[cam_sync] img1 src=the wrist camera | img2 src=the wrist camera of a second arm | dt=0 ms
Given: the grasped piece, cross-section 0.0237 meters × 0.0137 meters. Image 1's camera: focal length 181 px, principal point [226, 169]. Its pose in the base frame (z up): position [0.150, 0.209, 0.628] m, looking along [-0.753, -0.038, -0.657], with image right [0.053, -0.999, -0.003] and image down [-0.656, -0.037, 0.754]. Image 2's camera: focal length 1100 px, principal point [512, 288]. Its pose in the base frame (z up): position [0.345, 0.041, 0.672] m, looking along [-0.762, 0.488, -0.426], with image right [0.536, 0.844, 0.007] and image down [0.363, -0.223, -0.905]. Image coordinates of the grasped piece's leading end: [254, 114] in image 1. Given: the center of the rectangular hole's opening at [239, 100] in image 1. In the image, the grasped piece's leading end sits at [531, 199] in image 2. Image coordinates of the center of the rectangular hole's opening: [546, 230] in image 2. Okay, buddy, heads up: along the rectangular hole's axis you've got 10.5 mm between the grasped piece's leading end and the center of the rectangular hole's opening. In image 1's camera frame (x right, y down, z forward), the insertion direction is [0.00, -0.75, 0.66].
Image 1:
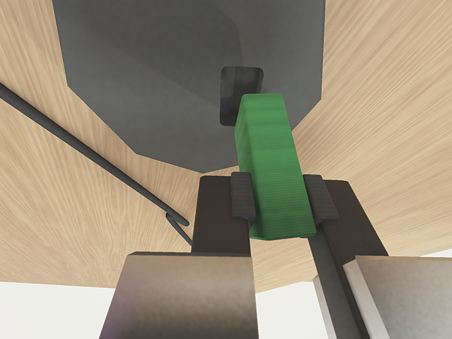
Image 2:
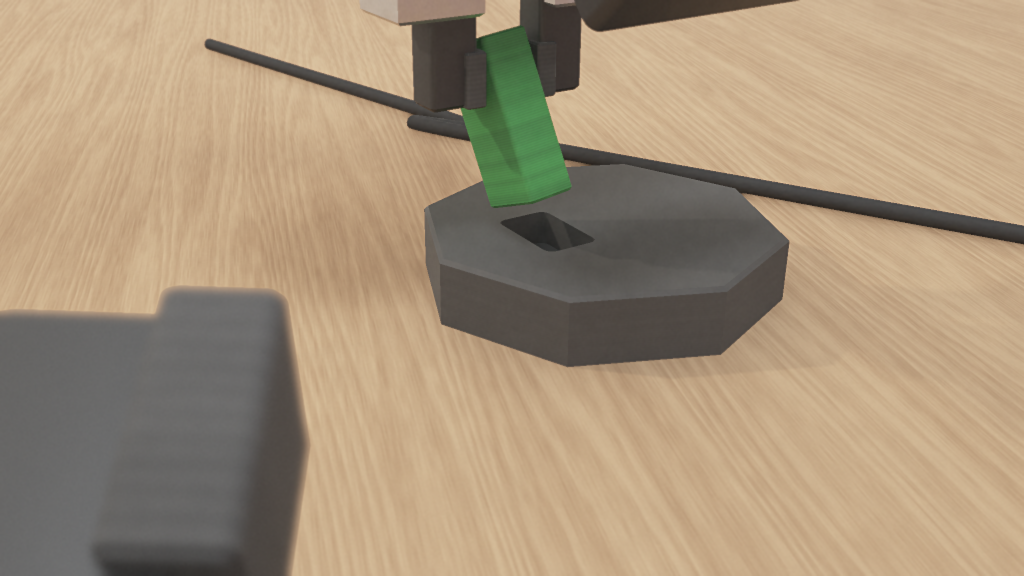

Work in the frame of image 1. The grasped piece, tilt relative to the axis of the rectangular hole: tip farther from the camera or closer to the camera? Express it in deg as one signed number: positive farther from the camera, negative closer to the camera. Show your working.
If it were straight, the grasped piece would be seen about 33° from end-on
It's seen about 56° from end-on
Its tail end leans 56 - 33 = 23° farther from the camera, so its tip points closer to the camera
So: -23

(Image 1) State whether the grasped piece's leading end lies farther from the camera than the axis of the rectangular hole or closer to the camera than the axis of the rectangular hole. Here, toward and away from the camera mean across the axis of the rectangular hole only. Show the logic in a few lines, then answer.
Image 1: tip at [254, 114], rectangular hole at [239, 100]
Image 2: tip at [531, 199], rectangular hole at [546, 230]
Let g be the gap along the axis, d the offset away from image 1's camera, and s the offset to the right in image 1
s ≈ 5.2 mm
In image 1 it looks 5.8 mm out along the axis: 0.47 g + 0.88 d - 0.06 s = 5.8
In image 2 it looks 8.5 mm out along the axis: 0.93 g + 0.25 d - 0.29 s = 8.5
Solving: g = 10.4 mm, d = 1.4 mm
So: farther

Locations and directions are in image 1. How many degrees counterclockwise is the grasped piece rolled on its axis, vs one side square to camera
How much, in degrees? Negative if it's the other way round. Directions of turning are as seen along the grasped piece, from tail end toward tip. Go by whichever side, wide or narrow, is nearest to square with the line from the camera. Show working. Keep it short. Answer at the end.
Across its tip, its midline runs from [239, 115] to [270, 113]
Square to the camera, that would run from [239, 118] to [270, 110]
So it's rolled about 19° clockwise
So: -19
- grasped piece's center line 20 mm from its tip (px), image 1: [263, 162]
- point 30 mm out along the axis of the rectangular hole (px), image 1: [243, 148]
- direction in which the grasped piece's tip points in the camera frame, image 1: [-0.10, -0.94, 0.32]
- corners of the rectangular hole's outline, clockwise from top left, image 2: [496, 221], [544, 210], [598, 240], [548, 253]
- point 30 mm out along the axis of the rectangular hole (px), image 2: [548, 126]
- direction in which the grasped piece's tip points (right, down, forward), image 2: [0.29, 0.94, 0.17]
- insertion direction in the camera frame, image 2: [-0.01, 0.90, 0.43]
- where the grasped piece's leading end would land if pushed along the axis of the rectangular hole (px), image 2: [530, 235]
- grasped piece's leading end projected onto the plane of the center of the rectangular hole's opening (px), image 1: [252, 100]
